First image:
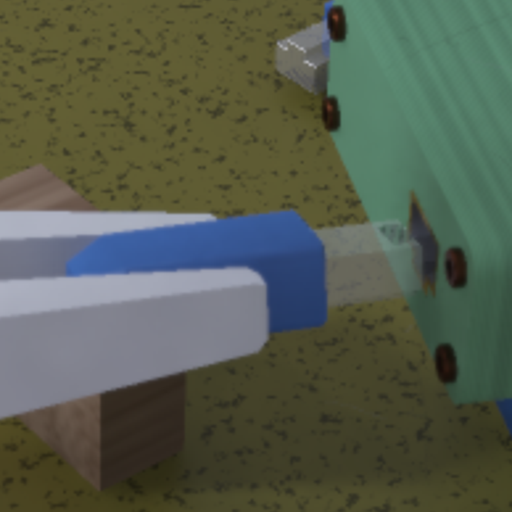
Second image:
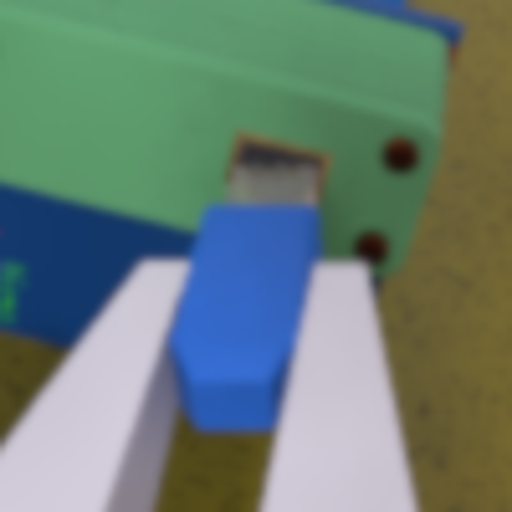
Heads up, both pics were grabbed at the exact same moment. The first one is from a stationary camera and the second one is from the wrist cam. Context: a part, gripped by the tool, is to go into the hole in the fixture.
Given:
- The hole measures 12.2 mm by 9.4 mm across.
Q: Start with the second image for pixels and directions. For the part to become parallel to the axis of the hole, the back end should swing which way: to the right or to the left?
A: Left
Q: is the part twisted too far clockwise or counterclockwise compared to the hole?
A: counterclockwise
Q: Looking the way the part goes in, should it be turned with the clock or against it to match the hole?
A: With it
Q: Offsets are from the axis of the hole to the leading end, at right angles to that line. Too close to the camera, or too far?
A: Too far.
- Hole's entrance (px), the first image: (423, 242)
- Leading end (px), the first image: (411, 253)
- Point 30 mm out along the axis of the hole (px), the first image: (219, 264)
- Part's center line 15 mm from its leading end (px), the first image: (311, 267)
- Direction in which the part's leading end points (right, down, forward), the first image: [0.96, -0.11, 0.25]
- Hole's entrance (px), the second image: (277, 169)
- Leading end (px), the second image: (275, 184)
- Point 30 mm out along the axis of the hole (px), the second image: (246, 287)
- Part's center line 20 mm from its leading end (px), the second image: (260, 263)
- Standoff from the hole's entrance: 1.7 mm
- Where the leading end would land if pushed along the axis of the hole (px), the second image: (277, 178)
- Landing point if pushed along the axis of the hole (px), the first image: (422, 252)
